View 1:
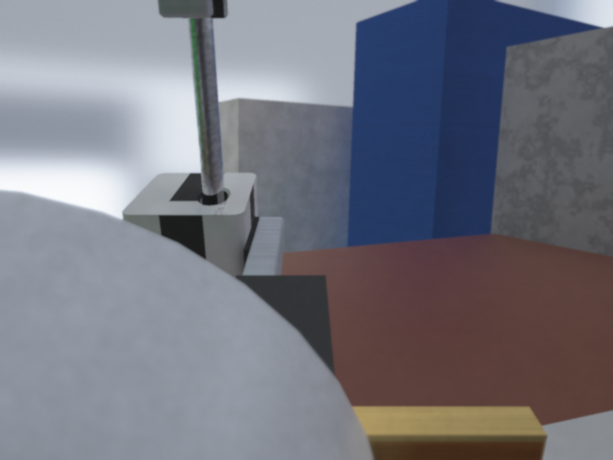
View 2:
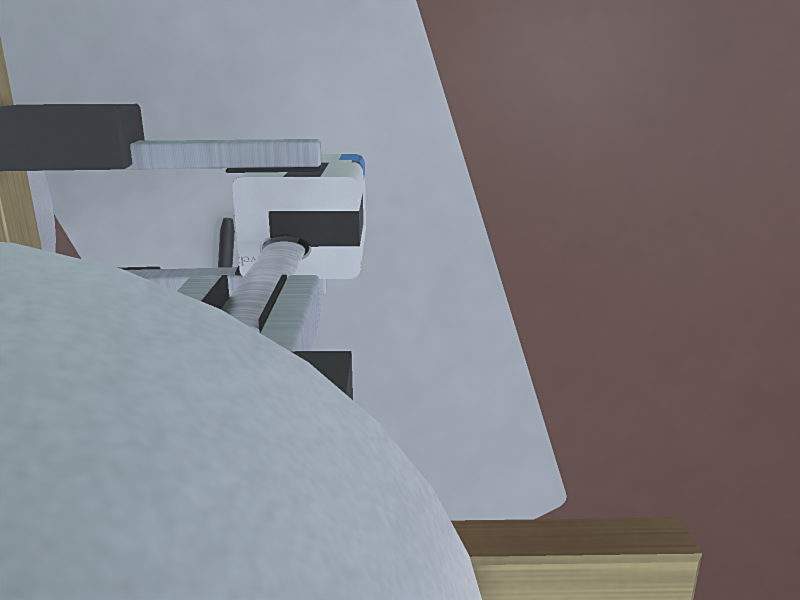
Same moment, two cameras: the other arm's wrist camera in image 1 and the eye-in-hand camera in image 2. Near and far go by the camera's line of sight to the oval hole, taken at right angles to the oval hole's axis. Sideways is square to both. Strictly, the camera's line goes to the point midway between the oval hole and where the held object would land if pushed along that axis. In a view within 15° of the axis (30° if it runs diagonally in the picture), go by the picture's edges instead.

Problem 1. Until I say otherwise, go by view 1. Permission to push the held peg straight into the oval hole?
Yes. It's lined up and straight, so slide it straight in.
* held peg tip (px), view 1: (213, 187)
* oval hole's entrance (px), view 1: (214, 195)
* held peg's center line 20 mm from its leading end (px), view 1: (208, 116)
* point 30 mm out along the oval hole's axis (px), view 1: (205, 87)
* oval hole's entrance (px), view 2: (285, 248)
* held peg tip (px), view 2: (284, 250)
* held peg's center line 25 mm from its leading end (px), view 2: (270, 274)
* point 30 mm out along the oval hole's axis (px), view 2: (268, 277)
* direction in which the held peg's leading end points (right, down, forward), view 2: [-0.02, -0.34, 0.94]
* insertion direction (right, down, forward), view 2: [-0.02, -0.34, 0.94]
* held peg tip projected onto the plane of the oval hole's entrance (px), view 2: (285, 248)
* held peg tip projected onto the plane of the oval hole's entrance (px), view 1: (214, 195)
